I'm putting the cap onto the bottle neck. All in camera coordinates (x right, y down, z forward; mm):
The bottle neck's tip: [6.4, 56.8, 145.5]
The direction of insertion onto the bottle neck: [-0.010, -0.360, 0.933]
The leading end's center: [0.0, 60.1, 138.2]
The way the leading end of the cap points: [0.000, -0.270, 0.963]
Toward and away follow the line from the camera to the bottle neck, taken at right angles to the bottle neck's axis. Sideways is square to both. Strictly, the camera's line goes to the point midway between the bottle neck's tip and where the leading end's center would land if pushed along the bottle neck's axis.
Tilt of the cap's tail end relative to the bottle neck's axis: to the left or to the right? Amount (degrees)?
Left, 0.4 degrees
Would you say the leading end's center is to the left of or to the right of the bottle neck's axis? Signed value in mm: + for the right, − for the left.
-7
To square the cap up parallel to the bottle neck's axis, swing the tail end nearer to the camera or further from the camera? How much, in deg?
Further, 5.4 degrees
